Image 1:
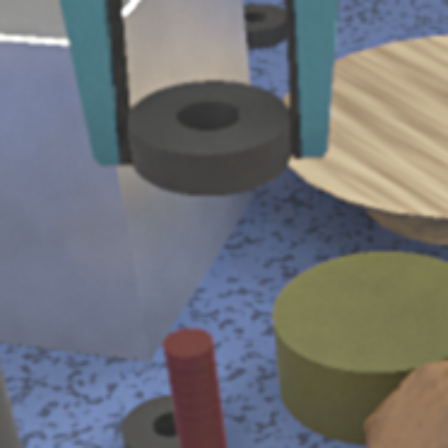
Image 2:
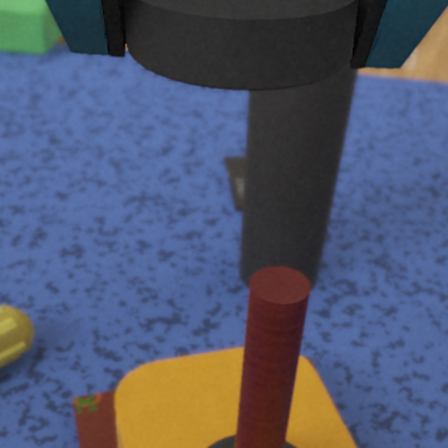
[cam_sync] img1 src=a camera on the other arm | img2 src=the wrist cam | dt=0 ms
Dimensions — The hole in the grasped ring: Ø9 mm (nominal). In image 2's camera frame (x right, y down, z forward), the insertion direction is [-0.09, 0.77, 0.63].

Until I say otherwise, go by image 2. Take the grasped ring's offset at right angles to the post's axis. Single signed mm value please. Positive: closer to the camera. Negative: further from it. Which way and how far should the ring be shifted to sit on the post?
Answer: -1.0
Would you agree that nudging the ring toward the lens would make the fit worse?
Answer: Yes
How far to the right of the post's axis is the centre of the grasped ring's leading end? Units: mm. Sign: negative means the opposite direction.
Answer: -7.2
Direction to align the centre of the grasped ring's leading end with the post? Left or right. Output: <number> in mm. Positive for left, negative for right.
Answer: -7.2
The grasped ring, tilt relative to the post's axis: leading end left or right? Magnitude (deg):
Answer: Right, 3°
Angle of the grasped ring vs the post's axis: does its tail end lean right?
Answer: No
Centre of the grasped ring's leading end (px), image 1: x=211, y=158
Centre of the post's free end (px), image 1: x=188, y=342
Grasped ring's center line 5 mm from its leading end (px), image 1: x=209, y=124
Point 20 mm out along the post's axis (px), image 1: x=171, y=227
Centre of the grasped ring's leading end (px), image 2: x=240, y=47
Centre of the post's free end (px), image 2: x=280, y=284
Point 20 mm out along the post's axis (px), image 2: x=298, y=145
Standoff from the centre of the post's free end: 30.5 mm
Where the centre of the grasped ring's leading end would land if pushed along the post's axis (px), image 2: x=225, y=283
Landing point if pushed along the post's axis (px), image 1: x=233, y=339
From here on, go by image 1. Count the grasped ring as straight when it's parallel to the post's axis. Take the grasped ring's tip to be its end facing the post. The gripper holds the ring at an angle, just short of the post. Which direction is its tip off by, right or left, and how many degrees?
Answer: Left, 3 degrees
